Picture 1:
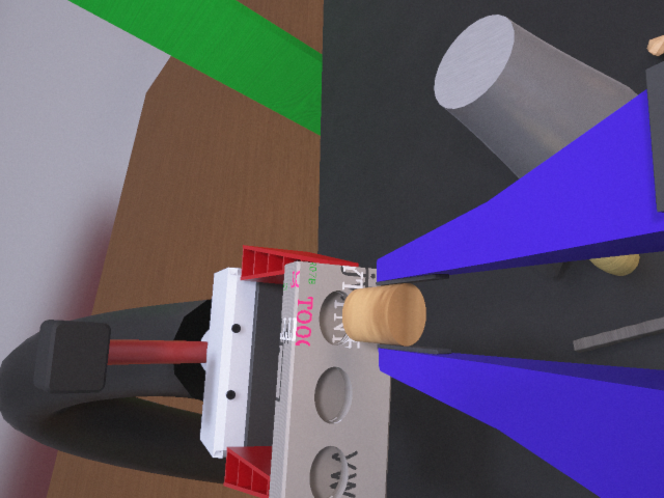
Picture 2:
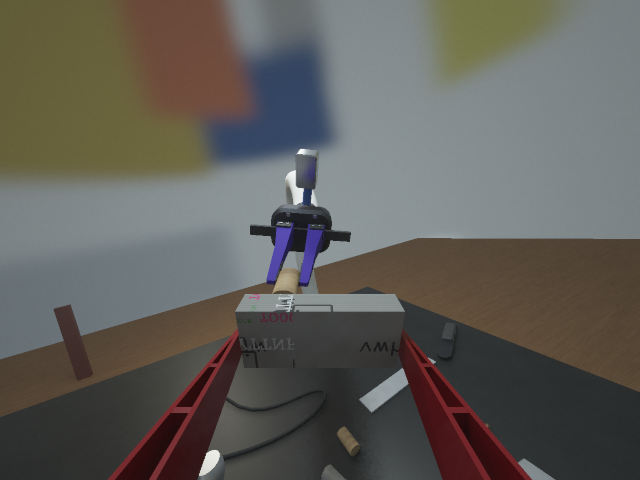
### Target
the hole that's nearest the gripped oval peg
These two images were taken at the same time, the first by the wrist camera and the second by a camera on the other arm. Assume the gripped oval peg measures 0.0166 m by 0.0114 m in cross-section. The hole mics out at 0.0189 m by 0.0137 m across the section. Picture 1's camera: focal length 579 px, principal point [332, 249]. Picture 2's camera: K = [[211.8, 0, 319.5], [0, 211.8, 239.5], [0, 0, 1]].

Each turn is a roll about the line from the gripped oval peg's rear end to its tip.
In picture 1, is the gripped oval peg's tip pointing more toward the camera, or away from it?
away

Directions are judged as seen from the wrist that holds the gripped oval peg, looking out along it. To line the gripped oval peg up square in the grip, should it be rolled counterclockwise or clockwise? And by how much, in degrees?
4 degrees counterclockwise

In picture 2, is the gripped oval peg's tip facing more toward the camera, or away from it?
toward

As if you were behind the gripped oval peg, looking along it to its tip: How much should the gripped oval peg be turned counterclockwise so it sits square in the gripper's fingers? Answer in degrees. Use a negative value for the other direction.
4

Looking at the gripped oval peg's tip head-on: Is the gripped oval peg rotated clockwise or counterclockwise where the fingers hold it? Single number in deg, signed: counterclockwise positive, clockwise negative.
4
